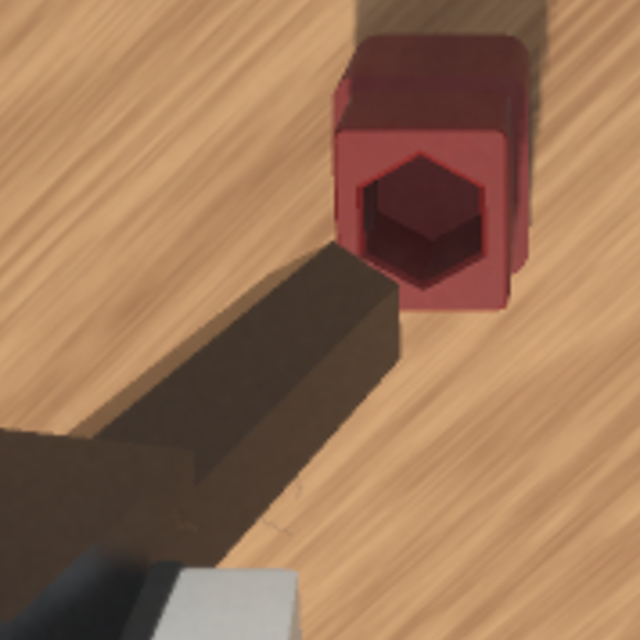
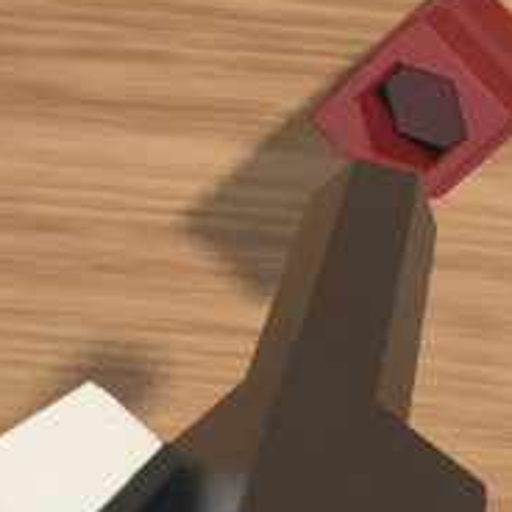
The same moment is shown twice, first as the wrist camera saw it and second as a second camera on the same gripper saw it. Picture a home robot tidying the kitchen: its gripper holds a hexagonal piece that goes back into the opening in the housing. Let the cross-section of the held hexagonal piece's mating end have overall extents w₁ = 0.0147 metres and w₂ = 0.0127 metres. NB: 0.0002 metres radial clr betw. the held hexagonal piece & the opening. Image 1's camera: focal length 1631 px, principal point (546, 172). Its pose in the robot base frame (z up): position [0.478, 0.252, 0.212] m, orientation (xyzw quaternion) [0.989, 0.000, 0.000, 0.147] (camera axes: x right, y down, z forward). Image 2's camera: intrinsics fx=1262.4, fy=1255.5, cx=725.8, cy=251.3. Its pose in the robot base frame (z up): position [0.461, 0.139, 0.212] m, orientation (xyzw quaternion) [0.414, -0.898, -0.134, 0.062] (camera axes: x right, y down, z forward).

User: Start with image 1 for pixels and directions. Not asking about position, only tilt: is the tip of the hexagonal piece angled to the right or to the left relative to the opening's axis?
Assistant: right
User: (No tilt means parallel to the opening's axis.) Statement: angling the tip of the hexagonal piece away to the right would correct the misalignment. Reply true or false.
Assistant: false
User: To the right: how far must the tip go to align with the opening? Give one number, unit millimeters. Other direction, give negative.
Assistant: +5.7
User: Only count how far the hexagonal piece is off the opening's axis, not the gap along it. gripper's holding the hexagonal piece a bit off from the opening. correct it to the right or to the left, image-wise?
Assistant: to the right
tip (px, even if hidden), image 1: (338, 312)
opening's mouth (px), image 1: (421, 221)
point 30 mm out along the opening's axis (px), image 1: (398, 323)
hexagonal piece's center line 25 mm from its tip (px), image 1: (226, 417)
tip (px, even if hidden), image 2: (375, 209)
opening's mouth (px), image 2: (410, 118)
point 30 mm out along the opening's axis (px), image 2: (348, 167)
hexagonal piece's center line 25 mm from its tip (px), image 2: (347, 320)
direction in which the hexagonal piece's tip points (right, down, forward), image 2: [-0.13, -0.47, 0.87]
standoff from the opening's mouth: 30.2 mm
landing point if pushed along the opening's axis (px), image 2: (432, 154)
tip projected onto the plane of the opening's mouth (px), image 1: (371, 211)
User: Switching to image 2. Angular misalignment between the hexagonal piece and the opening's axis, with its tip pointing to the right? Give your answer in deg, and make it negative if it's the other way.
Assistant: -8
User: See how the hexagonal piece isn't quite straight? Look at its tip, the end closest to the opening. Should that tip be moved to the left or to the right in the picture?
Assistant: Right
